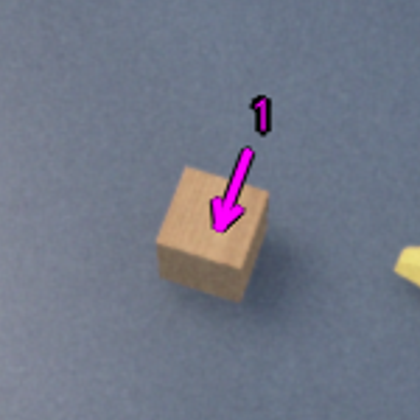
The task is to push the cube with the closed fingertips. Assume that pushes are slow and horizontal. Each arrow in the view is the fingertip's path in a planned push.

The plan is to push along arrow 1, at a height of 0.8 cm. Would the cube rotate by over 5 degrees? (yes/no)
no
